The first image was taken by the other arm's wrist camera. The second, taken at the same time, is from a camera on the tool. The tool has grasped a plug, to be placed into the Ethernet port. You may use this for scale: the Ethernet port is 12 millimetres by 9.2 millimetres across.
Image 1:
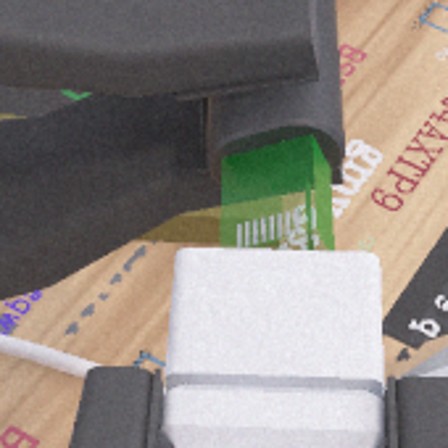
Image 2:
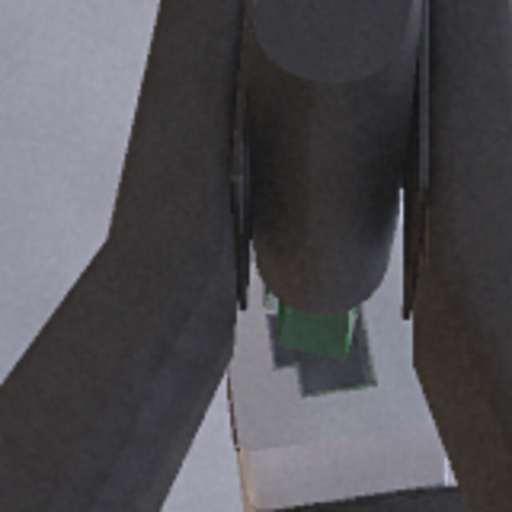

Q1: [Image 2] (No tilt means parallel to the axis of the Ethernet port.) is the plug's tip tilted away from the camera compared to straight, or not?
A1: yes

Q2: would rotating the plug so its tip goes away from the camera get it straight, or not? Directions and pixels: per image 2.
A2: no

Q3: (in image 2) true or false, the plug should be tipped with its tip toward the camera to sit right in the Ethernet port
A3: true

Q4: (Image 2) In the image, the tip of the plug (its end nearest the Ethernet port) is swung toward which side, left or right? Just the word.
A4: left

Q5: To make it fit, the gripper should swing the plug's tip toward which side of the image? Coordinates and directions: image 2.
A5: Right

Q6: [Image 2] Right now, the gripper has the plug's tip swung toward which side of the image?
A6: Left

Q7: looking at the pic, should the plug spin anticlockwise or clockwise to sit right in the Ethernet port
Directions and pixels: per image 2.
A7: anticlockwise

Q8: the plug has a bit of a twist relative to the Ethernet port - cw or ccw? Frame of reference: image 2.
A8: cw
